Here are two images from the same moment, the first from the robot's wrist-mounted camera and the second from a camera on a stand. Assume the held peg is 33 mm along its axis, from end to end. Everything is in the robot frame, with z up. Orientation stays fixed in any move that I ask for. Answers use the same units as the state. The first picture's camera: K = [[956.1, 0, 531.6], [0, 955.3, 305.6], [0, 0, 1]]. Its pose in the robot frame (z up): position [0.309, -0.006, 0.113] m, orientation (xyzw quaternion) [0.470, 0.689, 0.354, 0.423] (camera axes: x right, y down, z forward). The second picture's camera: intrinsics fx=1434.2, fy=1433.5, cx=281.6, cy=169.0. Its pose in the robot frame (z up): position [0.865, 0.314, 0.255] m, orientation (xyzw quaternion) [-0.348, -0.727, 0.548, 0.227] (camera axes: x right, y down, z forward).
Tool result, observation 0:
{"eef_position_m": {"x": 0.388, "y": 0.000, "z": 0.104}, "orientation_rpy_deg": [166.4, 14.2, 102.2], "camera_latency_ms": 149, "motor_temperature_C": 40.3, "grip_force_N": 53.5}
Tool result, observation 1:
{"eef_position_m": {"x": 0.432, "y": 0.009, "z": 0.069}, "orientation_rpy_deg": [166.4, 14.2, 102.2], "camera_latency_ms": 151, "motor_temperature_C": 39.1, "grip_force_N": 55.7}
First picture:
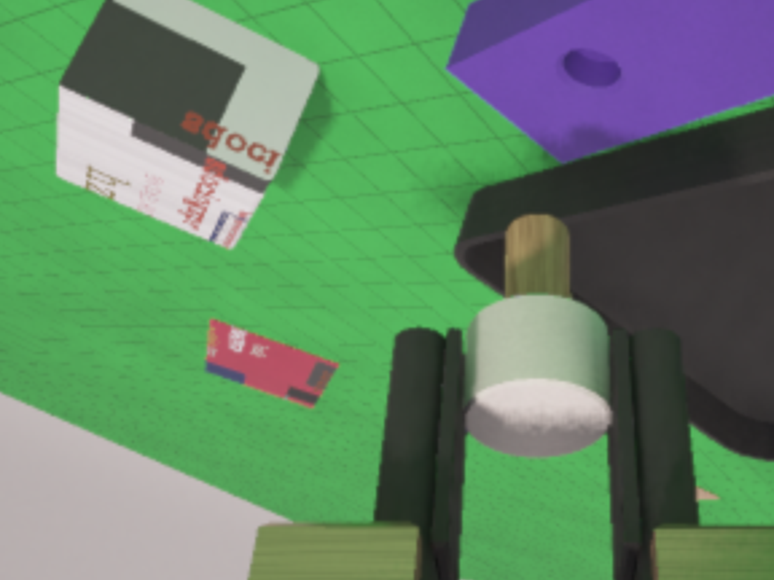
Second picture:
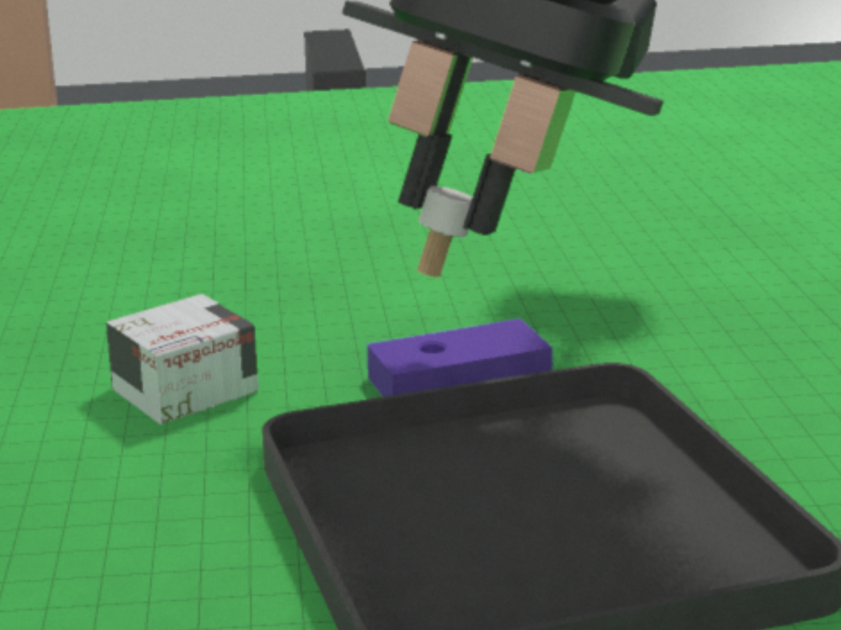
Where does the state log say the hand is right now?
{"x": 0.432, "y": 0.009, "z": 0.069}
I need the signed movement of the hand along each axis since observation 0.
{"x": 0.044, "y": 0.009, "z": -0.035}
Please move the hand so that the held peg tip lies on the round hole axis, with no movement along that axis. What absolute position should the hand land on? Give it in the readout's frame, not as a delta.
{"x": 0.432, "y": 0.010, "z": 0.069}
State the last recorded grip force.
55.7 N
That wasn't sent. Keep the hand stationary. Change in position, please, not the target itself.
{"x": 0.000, "y": 0.000, "z": 0.000}
